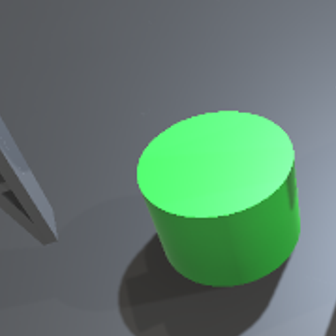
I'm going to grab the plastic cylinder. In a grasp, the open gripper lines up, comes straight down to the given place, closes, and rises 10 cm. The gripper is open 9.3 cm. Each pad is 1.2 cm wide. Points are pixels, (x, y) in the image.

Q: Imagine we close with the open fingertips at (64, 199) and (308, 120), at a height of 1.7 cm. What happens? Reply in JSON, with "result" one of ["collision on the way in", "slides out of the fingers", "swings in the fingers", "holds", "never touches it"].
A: {"result": "slides out of the fingers"}
